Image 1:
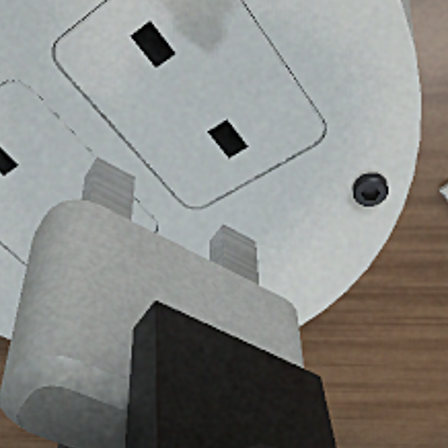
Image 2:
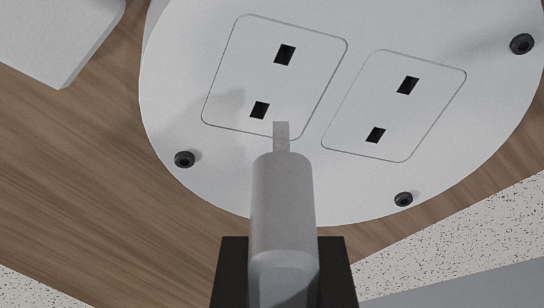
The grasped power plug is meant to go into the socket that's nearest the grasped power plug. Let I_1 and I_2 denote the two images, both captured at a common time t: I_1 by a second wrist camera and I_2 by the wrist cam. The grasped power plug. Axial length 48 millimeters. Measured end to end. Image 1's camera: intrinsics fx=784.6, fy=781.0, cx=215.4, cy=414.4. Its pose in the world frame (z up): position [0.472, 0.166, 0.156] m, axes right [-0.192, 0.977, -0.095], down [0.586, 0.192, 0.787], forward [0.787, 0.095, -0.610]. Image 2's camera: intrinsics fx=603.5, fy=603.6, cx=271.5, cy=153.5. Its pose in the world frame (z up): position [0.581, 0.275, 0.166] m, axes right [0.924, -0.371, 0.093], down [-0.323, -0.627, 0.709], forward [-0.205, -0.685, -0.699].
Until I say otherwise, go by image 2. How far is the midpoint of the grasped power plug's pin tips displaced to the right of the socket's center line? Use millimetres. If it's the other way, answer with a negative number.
-0.7

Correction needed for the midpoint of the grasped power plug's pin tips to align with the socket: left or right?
right

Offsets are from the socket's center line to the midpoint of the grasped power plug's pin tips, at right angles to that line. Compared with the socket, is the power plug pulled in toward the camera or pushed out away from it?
Pulled in

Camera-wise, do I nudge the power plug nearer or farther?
farther

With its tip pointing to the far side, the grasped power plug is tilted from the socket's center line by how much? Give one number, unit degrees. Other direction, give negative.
+5

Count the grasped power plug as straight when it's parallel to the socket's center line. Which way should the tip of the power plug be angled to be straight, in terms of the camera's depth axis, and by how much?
Toward the camera, 5°

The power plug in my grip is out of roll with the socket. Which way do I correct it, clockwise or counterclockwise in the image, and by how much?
Clockwise, by 20°.

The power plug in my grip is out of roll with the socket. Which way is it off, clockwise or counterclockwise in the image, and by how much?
Counterclockwise, by 20°.

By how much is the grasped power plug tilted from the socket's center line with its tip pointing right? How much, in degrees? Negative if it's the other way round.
+5

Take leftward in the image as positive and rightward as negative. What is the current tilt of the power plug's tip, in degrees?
-5°
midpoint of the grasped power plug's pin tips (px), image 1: (173, 208)
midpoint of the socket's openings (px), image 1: (192, 94)
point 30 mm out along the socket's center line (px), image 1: (170, 195)
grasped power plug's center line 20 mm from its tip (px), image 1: (171, 294)
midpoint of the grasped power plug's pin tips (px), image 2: (280, 162)
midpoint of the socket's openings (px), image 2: (271, 83)
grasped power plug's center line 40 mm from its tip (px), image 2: (282, 289)
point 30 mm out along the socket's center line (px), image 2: (281, 154)
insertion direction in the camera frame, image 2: [-0.09, -0.71, 0.70]
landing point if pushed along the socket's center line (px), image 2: (268, 82)
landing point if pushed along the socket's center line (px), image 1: (197, 92)

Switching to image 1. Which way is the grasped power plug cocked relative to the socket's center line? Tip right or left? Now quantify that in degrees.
left, 6°

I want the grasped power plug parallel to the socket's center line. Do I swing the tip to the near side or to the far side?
near side

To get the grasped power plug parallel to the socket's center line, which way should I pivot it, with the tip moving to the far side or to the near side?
near side
